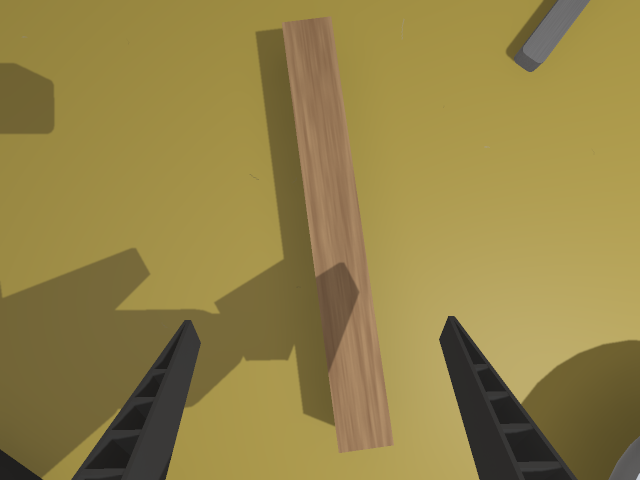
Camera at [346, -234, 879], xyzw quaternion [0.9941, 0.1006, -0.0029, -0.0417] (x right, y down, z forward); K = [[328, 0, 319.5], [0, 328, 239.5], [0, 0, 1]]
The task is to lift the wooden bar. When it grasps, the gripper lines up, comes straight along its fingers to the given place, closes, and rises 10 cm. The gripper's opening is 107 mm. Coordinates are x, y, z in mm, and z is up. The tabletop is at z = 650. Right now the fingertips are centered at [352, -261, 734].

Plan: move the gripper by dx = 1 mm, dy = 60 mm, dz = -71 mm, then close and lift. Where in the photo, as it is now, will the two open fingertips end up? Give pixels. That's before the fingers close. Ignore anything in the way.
[258, 219] and [419, 217]

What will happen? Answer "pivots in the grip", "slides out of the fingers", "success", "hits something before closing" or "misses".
success

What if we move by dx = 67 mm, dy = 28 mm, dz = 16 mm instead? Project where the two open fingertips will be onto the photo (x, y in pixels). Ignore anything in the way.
[365, 303] and [639, 299]

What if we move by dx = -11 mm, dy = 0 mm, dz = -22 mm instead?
[191, 318] and [405, 315]

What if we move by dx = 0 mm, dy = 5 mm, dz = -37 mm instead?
[223, 309] and [419, 307]

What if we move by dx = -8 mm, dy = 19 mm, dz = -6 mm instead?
[193, 282] and [427, 279]

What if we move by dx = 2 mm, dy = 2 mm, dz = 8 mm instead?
[194, 332] and [457, 328]

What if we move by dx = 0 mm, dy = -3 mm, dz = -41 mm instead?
[222, 323] and [414, 320]

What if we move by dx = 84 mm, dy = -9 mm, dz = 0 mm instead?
[383, 393] and [633, 389]
